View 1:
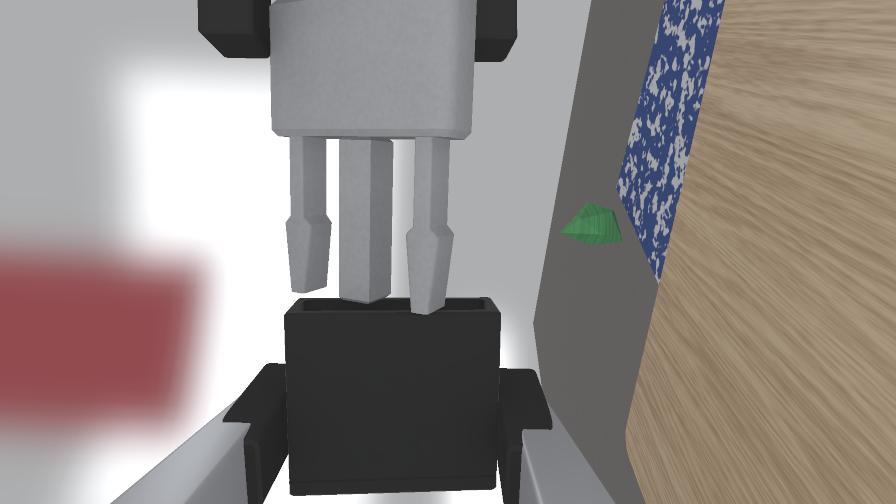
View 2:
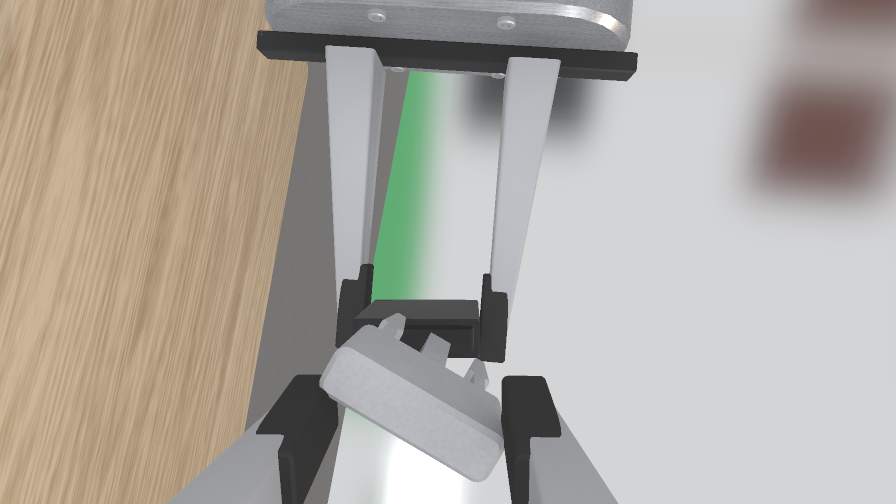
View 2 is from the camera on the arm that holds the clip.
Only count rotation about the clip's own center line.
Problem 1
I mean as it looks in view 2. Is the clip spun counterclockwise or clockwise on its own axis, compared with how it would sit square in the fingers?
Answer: Clockwise

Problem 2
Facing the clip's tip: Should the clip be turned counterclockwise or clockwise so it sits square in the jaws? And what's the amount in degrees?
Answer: Clockwise, 30 degrees
